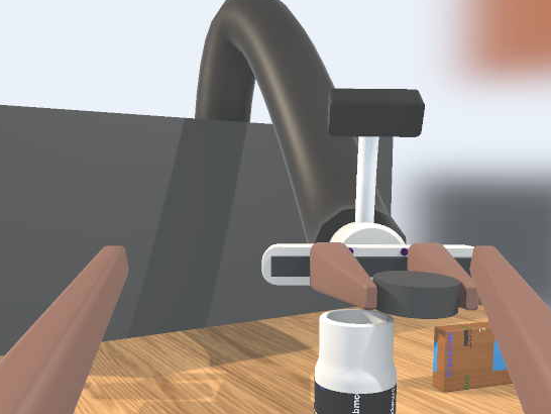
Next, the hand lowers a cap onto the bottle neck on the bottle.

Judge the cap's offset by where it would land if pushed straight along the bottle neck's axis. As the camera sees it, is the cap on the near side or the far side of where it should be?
the far side

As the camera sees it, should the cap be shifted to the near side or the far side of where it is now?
the near side

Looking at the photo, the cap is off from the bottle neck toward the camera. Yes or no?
No

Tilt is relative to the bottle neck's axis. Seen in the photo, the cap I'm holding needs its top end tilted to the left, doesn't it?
Yes

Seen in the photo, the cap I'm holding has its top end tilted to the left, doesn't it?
No

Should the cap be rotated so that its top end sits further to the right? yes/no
no

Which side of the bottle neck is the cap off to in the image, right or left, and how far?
Right, 24.0 mm

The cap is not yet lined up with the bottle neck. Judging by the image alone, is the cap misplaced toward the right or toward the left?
Toward the right

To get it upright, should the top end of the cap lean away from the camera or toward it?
away

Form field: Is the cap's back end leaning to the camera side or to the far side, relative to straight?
The back end leans 1.5° to the camera side.
